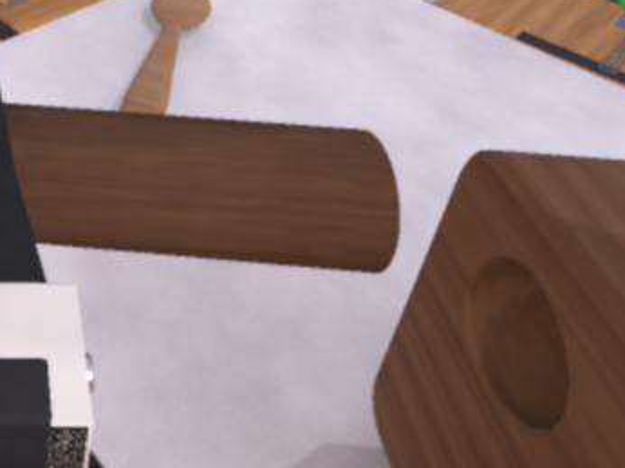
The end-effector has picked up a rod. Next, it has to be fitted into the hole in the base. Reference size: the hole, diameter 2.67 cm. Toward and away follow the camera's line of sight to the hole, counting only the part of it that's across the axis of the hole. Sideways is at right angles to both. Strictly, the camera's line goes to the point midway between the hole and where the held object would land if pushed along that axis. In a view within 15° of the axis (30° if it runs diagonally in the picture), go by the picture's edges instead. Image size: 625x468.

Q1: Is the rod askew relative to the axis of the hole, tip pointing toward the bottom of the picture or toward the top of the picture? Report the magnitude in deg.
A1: 0.0°

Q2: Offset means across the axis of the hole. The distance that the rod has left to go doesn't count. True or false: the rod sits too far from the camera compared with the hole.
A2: True

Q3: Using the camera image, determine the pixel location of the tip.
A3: (366, 199)

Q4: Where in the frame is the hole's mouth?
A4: (509, 338)

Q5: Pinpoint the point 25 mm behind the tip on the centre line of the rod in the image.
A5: (236, 188)

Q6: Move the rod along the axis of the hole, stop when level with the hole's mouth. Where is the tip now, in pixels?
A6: (472, 207)

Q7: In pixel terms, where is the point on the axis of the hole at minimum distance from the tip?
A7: (392, 327)
